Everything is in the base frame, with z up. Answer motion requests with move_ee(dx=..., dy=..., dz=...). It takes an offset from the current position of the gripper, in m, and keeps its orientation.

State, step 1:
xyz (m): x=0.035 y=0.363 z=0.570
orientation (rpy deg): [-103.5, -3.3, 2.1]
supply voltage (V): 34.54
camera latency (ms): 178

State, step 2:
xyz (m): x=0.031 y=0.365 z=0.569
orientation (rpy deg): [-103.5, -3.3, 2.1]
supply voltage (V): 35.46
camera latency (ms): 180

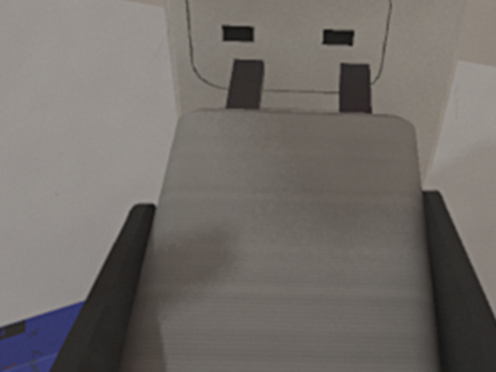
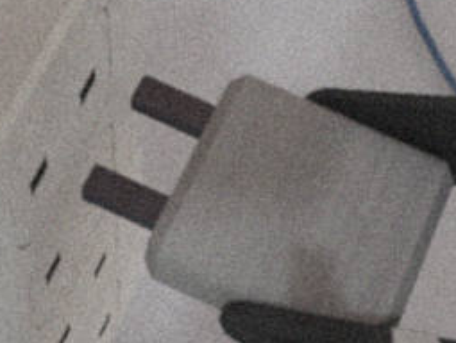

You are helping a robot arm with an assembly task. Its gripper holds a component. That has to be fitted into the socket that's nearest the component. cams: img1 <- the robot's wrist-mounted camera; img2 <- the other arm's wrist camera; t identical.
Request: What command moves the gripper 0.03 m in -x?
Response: move_ee(dx=-0.030, dy=0.000, dz=0.000)
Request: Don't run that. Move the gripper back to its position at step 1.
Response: move_ee(dx=0.004, dy=-0.002, dz=0.001)
